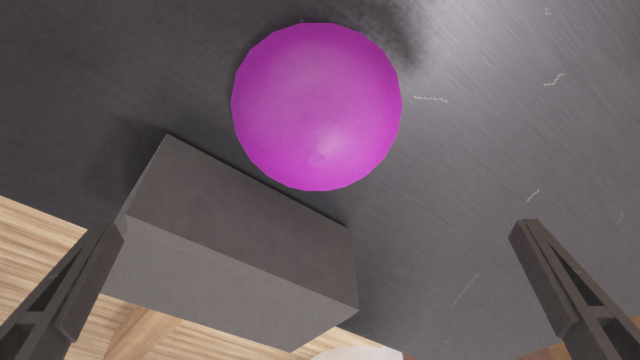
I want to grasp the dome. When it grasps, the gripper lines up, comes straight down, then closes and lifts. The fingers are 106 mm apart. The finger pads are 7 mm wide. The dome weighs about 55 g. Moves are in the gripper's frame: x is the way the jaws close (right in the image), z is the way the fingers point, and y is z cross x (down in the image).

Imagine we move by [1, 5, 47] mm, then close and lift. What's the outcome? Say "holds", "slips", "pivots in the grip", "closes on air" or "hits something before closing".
slips

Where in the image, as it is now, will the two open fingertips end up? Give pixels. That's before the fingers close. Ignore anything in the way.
[175, 143] and [459, 141]
